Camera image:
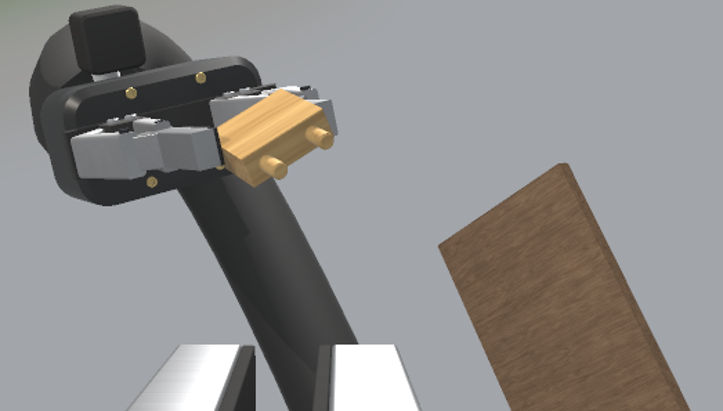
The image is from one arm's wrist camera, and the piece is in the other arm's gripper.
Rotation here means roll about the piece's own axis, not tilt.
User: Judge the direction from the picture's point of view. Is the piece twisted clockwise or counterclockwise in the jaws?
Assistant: counterclockwise
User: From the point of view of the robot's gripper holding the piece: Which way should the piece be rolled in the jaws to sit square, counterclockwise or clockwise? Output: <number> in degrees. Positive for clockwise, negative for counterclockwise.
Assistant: -18.2
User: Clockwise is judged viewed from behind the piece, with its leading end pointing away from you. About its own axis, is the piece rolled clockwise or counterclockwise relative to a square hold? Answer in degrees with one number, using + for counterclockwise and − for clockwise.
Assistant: -18.2
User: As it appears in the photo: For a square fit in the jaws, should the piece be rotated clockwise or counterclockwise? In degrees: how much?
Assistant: 18.2 deg clockwise
